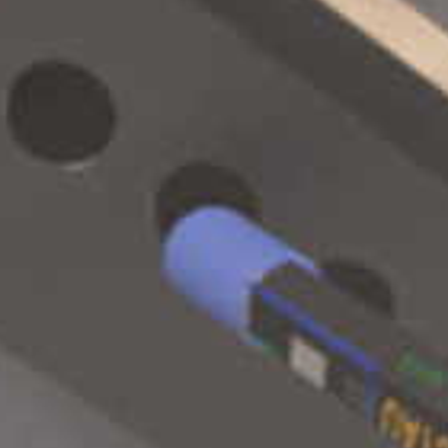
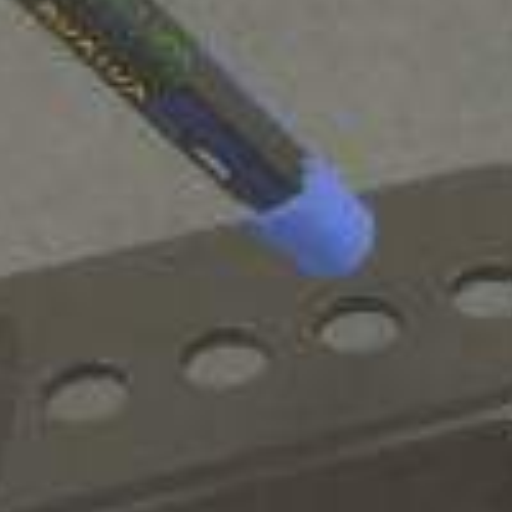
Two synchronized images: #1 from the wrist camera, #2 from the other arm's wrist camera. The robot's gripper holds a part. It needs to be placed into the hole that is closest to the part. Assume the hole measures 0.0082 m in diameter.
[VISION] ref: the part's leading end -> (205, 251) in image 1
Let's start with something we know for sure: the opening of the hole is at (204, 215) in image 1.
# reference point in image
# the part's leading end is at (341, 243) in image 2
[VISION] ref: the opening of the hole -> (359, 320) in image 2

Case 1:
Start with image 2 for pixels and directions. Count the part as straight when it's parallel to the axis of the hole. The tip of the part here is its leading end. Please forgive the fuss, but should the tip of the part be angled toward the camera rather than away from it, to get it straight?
Yes
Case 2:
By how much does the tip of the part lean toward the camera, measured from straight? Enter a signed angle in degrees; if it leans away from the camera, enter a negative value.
-21°
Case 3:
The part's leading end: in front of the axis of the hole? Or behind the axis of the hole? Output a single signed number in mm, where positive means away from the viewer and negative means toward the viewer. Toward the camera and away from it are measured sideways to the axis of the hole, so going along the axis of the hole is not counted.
-0.2
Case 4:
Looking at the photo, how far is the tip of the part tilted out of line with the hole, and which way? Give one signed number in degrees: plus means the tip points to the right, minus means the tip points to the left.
24°
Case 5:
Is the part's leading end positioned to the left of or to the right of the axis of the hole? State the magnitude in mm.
Left, 0.8 mm
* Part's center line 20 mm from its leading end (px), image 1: (330, 336)
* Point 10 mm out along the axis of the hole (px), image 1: (194, 246)
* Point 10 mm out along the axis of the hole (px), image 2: (350, 237)
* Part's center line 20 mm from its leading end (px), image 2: (233, 140)
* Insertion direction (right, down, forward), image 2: [0.05, 0.75, 0.66]
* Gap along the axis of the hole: 9.6 mm
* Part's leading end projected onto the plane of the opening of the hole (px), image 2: (350, 323)
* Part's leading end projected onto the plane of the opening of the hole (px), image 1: (214, 221)
